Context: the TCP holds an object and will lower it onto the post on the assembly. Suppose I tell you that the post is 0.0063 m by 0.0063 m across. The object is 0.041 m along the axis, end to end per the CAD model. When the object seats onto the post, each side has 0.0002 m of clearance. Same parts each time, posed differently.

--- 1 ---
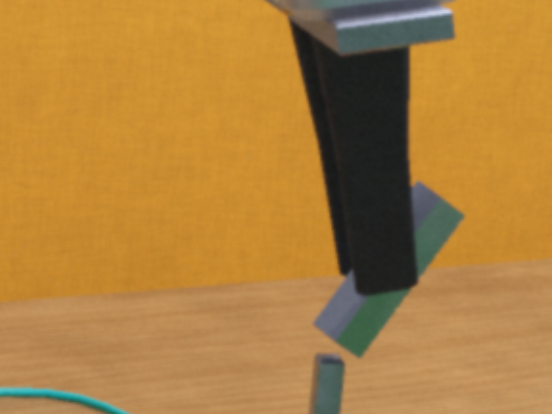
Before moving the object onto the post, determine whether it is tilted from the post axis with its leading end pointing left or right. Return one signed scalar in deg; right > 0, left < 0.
-30.0
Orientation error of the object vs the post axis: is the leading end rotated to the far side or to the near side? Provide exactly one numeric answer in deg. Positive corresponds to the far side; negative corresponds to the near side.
-10.5
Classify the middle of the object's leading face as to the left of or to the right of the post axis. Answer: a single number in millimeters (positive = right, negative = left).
1.2

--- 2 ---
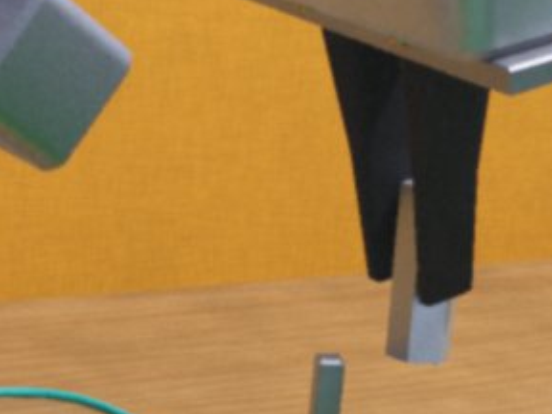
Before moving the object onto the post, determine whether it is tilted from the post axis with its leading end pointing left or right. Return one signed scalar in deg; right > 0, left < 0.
0.9
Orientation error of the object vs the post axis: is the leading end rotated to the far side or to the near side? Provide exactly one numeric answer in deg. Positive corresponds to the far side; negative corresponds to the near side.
-3.4
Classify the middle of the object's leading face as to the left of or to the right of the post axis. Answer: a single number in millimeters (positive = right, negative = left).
20.3

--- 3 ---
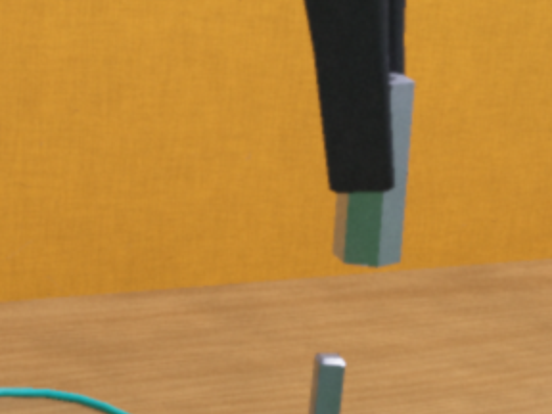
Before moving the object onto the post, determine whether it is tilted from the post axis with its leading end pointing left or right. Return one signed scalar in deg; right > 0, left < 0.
1.8
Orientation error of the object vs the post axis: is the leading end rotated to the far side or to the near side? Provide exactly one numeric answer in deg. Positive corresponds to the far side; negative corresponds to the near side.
2.4
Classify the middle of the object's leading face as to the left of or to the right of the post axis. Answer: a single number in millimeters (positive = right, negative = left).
5.9

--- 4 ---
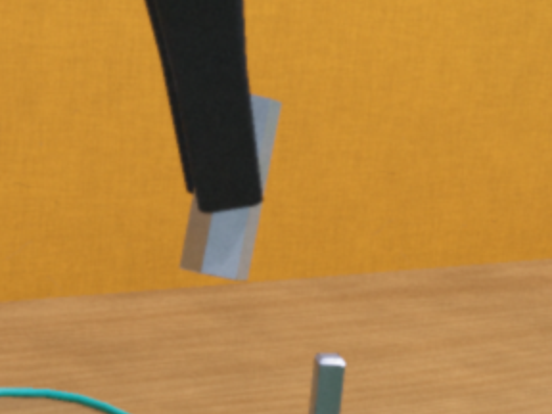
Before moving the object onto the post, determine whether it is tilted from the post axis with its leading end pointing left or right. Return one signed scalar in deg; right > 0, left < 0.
-5.6
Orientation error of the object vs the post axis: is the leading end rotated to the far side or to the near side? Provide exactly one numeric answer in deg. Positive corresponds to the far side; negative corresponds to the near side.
-11.3
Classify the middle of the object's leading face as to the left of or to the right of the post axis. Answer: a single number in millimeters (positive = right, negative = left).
-28.2

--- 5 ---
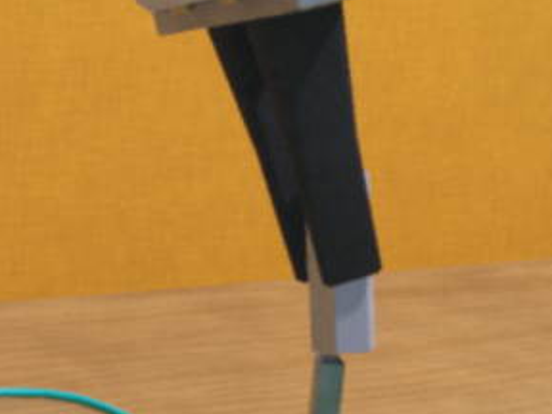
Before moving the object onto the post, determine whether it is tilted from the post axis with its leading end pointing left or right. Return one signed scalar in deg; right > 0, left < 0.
8.3
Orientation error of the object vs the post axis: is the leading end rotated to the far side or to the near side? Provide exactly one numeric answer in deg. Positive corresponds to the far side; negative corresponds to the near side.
-9.4
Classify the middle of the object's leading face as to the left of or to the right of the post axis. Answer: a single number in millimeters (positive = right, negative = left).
3.0

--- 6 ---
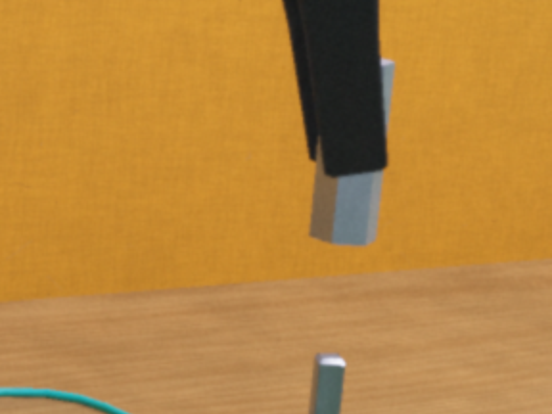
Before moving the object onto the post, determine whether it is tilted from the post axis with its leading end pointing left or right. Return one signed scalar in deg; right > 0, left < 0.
0.0
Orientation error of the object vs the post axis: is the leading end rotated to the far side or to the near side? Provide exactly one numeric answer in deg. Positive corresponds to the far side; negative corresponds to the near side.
0.0
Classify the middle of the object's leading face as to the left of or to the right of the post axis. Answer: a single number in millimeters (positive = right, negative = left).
0.0

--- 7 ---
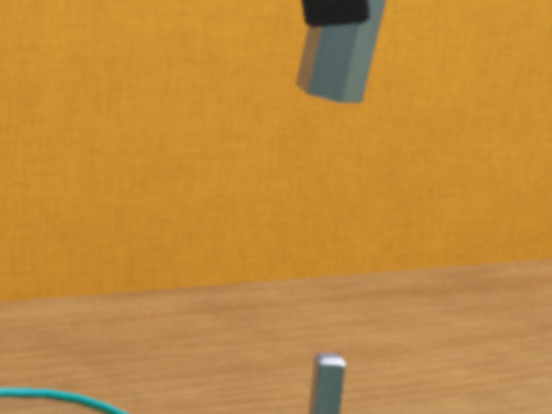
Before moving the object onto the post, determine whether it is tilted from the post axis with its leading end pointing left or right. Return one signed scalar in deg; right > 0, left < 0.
-7.0
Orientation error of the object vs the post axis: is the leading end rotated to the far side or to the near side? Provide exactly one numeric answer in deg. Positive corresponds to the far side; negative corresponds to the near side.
2.2
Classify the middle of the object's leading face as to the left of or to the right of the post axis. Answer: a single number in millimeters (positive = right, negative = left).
-6.4
